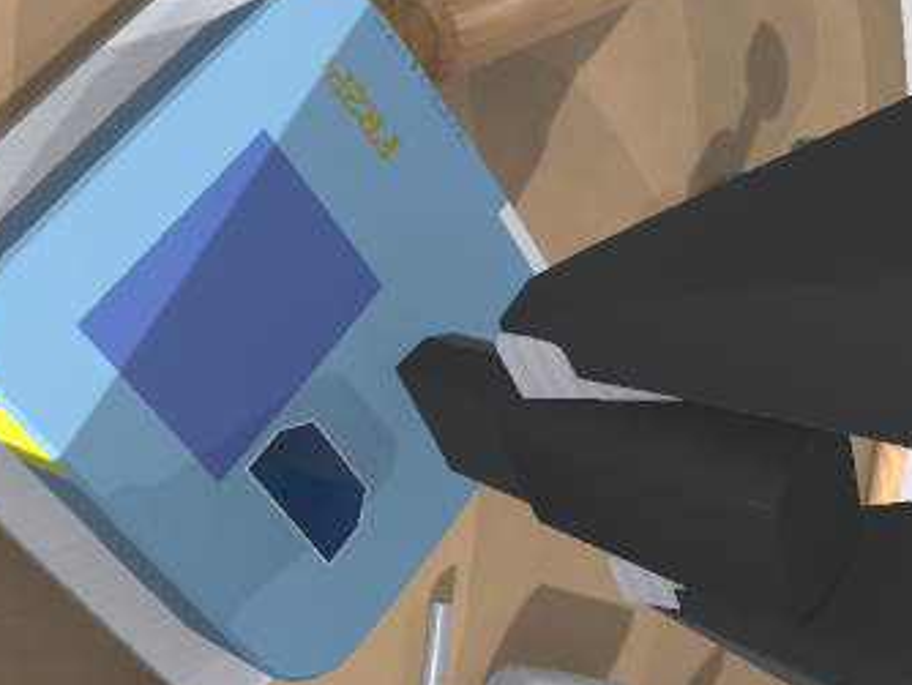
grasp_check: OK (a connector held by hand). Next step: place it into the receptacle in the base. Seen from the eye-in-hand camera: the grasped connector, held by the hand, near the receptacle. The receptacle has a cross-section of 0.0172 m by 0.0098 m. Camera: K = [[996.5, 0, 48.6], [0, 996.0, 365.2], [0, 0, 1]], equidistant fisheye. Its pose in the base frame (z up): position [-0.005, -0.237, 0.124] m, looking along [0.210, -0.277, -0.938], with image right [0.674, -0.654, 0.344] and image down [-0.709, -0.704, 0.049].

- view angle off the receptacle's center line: 37 degrees
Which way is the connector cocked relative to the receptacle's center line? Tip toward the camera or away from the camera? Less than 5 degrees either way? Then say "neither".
neither
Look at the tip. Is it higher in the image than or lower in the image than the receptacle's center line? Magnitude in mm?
higher, 13 mm
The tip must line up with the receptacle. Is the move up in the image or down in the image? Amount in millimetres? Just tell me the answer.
down, 13 mm
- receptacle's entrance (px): (315, 486)
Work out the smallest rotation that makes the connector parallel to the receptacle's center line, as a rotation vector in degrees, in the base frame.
[-4, 7, 0]
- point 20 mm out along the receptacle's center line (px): (427, 516)
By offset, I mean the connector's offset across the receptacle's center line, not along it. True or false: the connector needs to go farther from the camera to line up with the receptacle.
False
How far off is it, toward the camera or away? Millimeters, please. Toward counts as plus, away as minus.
-12 mm
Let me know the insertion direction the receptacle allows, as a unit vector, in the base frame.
[0.00, 0.00, -1.00]
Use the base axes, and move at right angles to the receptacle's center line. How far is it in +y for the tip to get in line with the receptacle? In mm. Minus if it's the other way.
2
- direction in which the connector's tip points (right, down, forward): [-0.31, -0.18, 0.93]
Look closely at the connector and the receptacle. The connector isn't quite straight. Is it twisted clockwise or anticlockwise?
clockwise
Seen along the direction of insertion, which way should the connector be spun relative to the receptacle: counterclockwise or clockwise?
It should be spun counterclockwise.
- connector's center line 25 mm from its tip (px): (602, 446)
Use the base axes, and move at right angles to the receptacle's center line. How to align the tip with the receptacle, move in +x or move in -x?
-x
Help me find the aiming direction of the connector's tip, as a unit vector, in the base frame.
[0.12, 0.07, -0.99]
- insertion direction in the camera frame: [-0.34, -0.05, 0.94]
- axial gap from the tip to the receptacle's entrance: 7 mm
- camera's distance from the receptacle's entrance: 11.8 cm
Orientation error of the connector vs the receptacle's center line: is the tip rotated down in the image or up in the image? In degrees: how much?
up, 8 degrees
